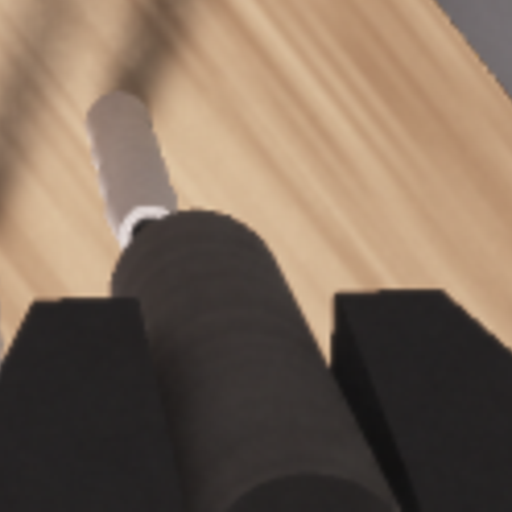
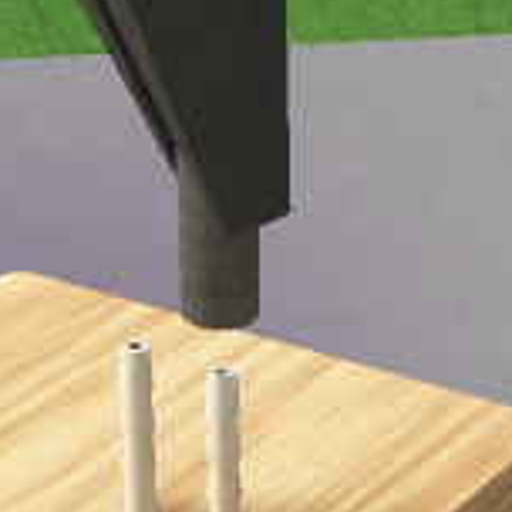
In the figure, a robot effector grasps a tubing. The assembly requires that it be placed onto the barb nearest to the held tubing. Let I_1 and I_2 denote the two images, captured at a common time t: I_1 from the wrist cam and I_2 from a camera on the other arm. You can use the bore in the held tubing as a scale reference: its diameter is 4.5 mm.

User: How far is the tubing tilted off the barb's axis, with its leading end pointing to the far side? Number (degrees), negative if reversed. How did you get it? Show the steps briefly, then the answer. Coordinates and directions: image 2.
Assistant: If it were straight, the tubing would be seen about 65° from end-on
It's seen about 64° from end-on
Its rear end leans 65 - 64 = 1° to the near side, so its leading end points to the far side
Answer: 1
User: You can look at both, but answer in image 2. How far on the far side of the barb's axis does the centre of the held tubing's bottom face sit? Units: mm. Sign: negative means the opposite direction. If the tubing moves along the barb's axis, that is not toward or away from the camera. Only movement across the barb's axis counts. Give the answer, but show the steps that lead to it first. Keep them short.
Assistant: Image 2: leading end at [219, 314], barb at [222, 371]
Image 1: leading end at [196, 297], barb at [149, 236]
Let g be the gap along the axis, d the offset away from image 2's camera, and s the offset to the right in image 2
s ≈ -0.1 mm
In image 2 it looks 6.5 mm out along the axis: 0.9 g + 0.44 d = 6.5
In image 1 it looks 1.4 mm across the axis (right is positive): -0.84 d + 0.55 s = 1.4
Solving: g = 8.1 mm, d = -1.7 mm
Answer: -1.7
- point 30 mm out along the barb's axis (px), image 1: [209, 449]
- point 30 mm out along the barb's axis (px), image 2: [216, 129]
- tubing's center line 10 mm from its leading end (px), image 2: [218, 234]
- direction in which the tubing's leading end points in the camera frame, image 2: [-0.11, 0.87, 0.48]
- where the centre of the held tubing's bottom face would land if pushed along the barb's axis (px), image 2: [221, 377]
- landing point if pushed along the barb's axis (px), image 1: [180, 248]
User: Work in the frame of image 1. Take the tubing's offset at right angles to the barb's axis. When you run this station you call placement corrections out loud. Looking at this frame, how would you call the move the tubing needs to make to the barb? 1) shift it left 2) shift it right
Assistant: 1
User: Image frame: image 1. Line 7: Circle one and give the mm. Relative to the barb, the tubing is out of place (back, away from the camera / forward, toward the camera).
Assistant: Back, away from the camera, 1.1 mm
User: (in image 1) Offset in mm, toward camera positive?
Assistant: -1.1 mm
